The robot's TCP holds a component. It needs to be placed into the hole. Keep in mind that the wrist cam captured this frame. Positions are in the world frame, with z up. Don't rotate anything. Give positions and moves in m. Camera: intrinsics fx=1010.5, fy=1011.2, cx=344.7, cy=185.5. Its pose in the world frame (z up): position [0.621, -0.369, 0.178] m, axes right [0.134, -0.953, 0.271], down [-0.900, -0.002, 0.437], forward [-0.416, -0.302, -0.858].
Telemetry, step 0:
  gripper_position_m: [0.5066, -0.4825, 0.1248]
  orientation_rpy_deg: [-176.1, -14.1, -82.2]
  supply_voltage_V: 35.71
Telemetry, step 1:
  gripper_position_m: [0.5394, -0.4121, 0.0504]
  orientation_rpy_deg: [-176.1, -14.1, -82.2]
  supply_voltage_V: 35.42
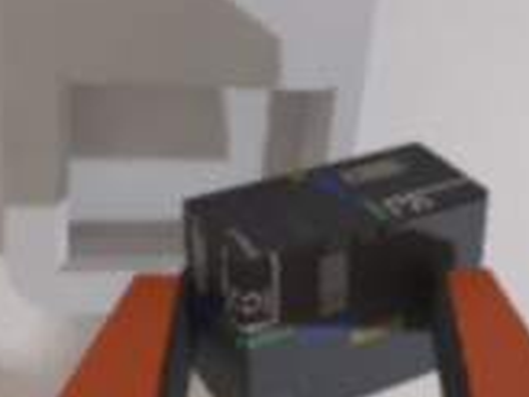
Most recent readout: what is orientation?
[-176.1, -14.1, -82.2]
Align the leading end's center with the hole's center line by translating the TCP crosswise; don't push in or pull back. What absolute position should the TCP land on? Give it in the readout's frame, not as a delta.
[0.5415, -0.3973, 0.0504]
